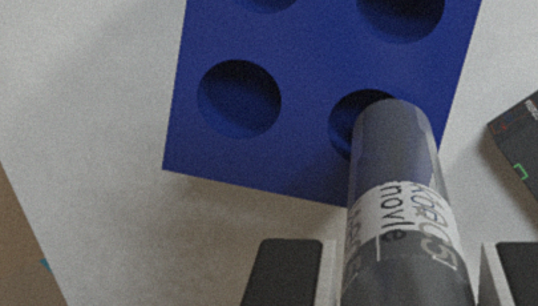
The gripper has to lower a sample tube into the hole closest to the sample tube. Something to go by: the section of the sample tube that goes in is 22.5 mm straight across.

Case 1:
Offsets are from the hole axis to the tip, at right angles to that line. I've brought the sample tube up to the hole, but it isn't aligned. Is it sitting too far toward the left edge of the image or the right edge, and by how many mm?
The right edge, 6.6 mm
